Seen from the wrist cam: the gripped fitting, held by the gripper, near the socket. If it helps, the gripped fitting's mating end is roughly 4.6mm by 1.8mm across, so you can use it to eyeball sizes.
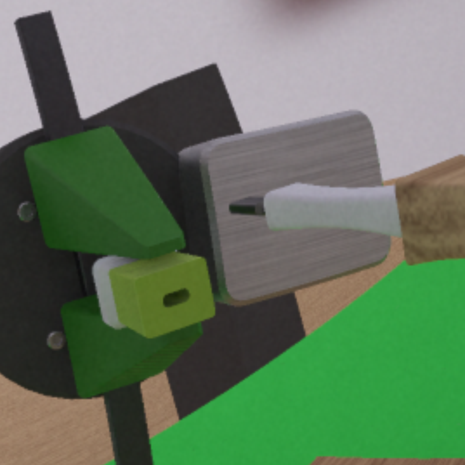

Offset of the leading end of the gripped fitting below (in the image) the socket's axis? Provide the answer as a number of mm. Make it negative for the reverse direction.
-16.4
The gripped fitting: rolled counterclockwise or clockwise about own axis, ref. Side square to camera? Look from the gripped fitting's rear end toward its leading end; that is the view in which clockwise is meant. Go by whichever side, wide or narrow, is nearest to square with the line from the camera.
counterclockwise
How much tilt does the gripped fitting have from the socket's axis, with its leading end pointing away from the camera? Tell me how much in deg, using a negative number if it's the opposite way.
1
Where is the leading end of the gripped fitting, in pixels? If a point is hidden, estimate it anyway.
(238,205)
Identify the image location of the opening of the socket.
(176,298)
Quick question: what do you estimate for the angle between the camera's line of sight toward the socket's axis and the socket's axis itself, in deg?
24°
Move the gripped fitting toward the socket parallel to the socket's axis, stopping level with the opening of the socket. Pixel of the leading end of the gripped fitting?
(192,204)
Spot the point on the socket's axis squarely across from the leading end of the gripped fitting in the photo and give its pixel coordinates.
(220,313)
